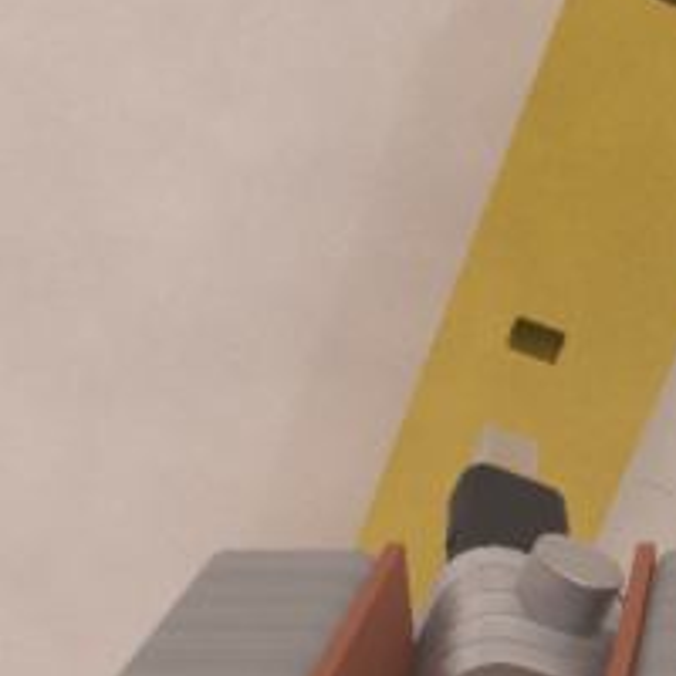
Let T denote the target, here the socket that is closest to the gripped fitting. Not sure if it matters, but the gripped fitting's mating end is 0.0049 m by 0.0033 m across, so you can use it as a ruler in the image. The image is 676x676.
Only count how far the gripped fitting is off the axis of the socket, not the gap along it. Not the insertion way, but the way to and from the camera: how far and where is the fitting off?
2.4 mm too far from the camera

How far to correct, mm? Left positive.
-0.9 mm

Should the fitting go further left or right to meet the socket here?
right

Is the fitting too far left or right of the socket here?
left

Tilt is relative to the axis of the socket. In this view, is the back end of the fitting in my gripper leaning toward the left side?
No

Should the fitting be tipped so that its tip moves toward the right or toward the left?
Its tip should move toward the right.

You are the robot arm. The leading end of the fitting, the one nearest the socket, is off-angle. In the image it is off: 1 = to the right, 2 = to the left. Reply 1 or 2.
2
